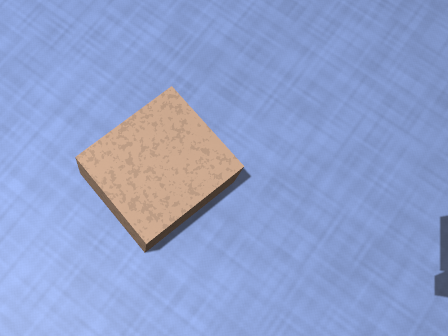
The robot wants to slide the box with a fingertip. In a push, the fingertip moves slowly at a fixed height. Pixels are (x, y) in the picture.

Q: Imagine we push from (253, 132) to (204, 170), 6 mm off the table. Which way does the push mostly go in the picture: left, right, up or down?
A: left

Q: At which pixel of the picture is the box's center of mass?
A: (158, 170)

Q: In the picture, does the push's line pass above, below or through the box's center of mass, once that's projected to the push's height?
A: Below it

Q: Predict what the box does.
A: It slides, and turns clockwise by about 10° (seen from above).
